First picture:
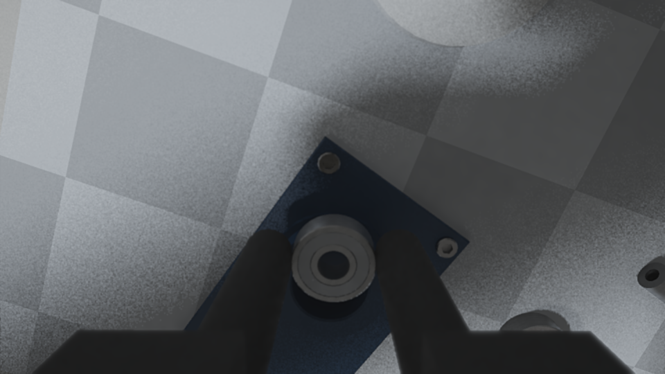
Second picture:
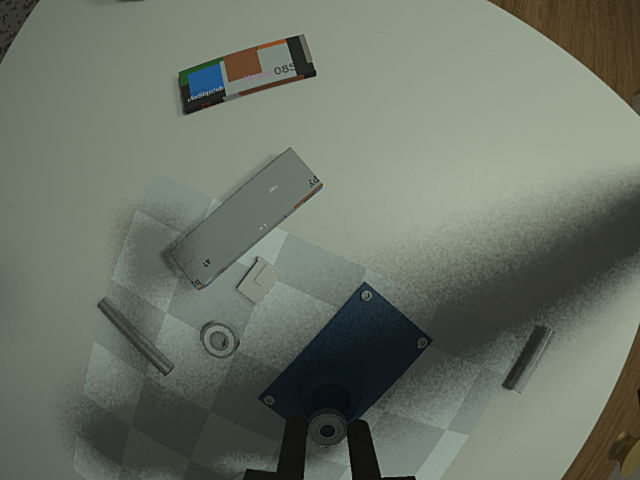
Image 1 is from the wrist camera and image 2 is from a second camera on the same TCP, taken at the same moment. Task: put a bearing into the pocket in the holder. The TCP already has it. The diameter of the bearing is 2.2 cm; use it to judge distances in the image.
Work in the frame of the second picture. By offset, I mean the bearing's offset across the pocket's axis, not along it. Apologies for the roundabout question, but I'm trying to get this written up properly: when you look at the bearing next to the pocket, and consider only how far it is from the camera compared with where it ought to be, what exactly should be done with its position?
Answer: Move it closer to the camera
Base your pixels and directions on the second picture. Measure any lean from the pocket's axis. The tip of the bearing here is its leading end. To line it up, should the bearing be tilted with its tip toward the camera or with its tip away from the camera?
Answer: Tilt it 3° with its tip toward the camera.
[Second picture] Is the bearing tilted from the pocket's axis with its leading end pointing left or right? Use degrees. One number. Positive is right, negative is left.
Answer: -1
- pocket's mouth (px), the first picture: (330, 286)
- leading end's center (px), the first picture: (333, 251)
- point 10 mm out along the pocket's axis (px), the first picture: (329, 304)
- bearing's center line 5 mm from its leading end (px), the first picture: (333, 260)
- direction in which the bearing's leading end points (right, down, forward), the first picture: [0.01, -0.31, 0.95]
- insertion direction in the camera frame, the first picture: [0.01, -0.26, 0.97]
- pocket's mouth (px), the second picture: (330, 401)
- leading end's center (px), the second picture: (327, 424)
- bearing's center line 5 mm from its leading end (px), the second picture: (327, 428)
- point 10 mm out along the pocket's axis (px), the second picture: (331, 409)
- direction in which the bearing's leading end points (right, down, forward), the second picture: [0.00, 0.08, 1.00]
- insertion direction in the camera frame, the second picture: [0.01, 0.03, 1.00]
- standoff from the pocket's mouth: 4.9 mm
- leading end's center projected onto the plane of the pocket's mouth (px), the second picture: (326, 420)
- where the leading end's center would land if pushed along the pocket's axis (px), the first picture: (333, 244)
